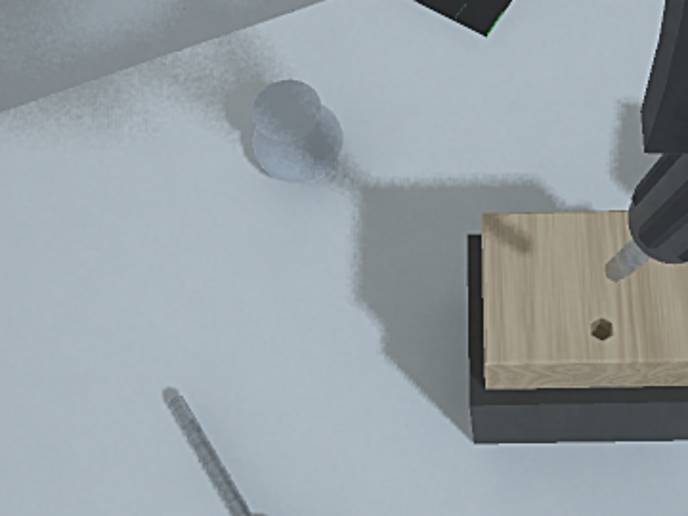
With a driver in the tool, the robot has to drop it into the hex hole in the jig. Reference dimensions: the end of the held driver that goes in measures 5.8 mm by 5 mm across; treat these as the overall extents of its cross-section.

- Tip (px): (615, 271)
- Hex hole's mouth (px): (601, 328)
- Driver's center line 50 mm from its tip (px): (662, 229)
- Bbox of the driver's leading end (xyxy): [604, 260, 626, 282]
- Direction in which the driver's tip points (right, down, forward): [-0.03, 0.21, 0.98]
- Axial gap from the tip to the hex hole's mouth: 37 mm
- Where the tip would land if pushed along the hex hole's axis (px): (601, 318)
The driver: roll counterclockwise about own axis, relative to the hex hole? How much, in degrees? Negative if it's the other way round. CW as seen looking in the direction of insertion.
0
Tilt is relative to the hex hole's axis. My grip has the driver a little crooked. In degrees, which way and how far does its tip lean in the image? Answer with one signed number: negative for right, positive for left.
7°
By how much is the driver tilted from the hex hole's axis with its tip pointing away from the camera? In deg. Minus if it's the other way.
9
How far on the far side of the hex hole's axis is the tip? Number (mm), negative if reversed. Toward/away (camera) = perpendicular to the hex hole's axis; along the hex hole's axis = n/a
3
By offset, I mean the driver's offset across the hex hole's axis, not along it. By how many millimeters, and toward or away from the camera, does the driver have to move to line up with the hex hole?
3 mm toward the camera.
